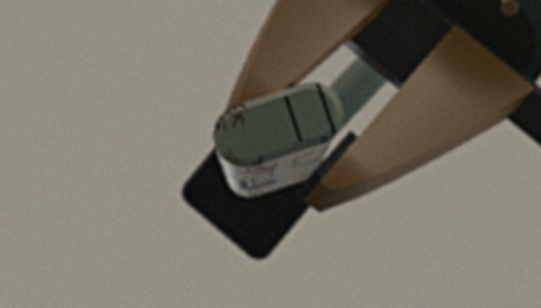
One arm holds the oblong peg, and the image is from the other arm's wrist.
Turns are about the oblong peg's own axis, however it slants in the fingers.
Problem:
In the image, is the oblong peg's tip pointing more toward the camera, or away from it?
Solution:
Toward
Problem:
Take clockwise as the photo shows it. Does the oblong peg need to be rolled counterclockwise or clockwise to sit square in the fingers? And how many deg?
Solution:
32 degrees counterclockwise
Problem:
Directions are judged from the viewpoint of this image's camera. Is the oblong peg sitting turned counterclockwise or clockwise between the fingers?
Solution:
Clockwise
